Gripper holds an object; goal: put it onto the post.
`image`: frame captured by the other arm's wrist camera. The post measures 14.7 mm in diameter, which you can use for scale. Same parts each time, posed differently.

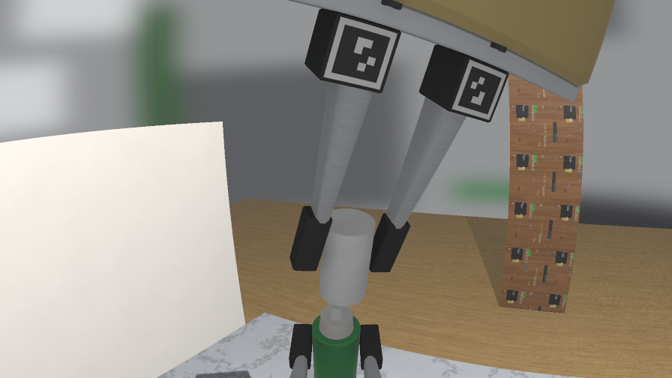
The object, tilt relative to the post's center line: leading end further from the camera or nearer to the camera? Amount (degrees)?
nearer, 1°
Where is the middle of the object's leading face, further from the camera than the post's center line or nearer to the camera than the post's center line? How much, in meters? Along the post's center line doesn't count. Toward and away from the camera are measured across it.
nearer, 0.0018 m
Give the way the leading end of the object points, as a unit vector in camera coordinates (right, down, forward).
[-0.06, 0.89, 0.44]
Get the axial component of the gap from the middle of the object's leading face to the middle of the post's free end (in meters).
0.0101 m

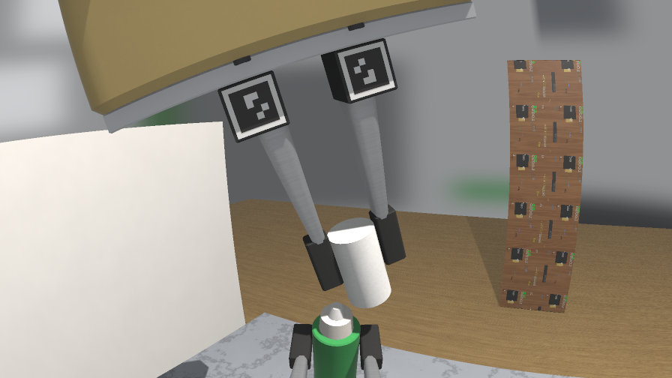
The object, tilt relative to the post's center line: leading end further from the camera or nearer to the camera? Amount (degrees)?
nearer, 3°
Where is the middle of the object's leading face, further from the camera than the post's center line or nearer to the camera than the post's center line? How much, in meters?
further, 0.0053 m
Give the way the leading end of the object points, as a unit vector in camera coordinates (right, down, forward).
[0.27, 0.89, 0.37]
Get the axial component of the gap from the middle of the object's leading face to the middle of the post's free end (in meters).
0.0027 m

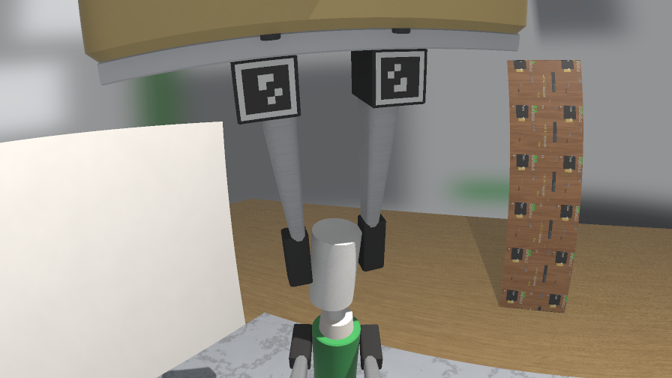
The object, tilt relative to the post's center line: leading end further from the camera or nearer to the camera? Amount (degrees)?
nearer, 1°
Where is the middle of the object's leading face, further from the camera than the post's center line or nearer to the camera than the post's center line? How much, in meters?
further, 0.0017 m
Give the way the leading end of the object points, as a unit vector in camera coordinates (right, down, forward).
[-0.08, 0.90, 0.44]
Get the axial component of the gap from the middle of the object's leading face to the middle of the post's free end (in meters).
0.0037 m

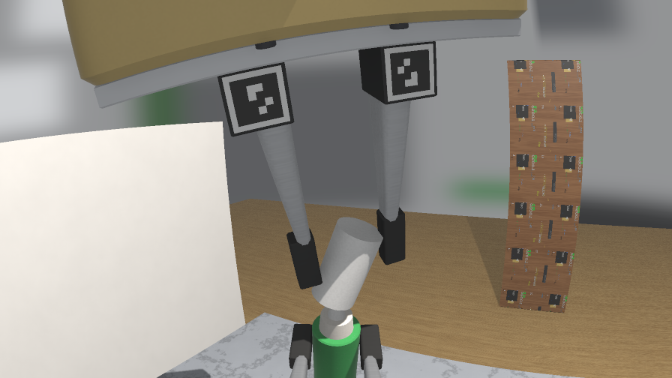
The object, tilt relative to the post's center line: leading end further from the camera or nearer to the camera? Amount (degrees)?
nearer, 8°
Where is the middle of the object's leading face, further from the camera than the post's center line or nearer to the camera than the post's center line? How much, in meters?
further, 0.0005 m
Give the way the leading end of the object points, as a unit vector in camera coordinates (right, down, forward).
[-0.32, 0.89, 0.31]
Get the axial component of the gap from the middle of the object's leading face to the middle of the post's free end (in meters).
0.0047 m

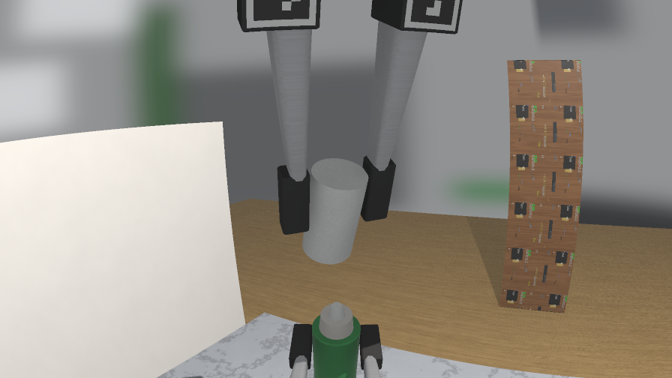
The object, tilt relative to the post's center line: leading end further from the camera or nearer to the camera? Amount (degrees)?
further, 8°
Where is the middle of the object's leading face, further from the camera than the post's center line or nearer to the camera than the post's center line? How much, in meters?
further, 0.0008 m
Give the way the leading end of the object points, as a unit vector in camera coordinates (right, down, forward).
[-0.14, 0.81, 0.57]
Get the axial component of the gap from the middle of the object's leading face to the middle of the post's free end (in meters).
0.0292 m

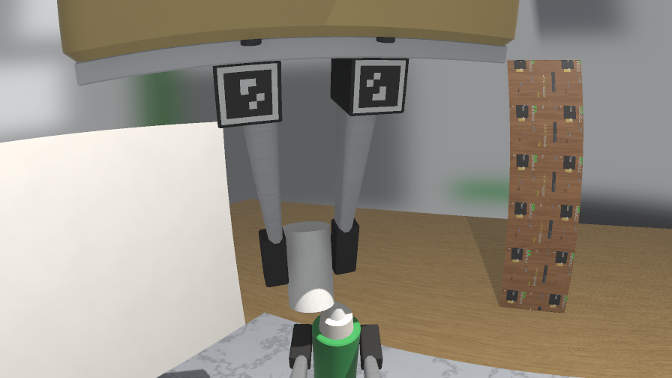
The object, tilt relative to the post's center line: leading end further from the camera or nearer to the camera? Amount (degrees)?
nearer, 20°
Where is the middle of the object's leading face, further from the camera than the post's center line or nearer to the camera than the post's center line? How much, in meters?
nearer, 0.0021 m
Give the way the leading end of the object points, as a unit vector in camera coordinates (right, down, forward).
[0.05, 0.99, 0.12]
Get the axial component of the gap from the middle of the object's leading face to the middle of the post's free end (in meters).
0.0034 m

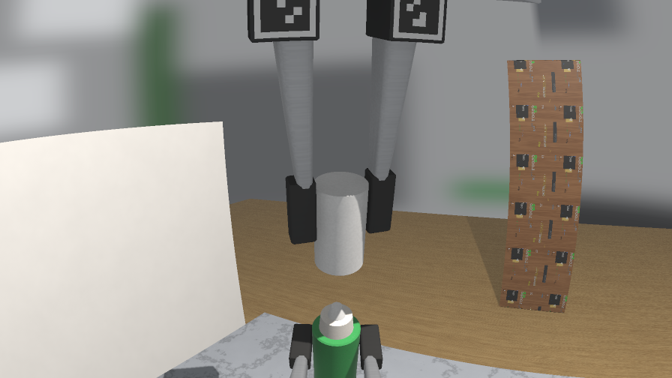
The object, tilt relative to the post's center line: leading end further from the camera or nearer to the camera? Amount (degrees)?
0°
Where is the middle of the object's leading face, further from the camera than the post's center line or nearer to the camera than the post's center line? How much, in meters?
0.0000 m
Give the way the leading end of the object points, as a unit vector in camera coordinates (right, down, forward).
[-0.02, 0.88, 0.47]
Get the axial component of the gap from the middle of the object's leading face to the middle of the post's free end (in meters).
0.0237 m

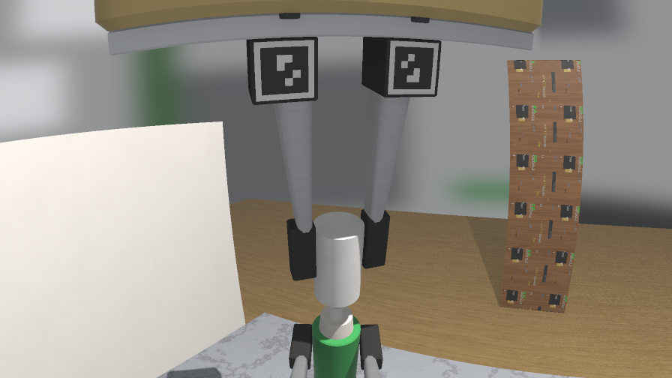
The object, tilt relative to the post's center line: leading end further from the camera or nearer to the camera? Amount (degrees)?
0°
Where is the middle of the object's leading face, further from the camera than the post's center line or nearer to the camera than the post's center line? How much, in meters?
0.0000 m
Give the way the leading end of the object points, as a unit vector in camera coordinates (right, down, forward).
[-0.02, 0.89, 0.46]
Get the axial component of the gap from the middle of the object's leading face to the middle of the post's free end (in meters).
0.0077 m
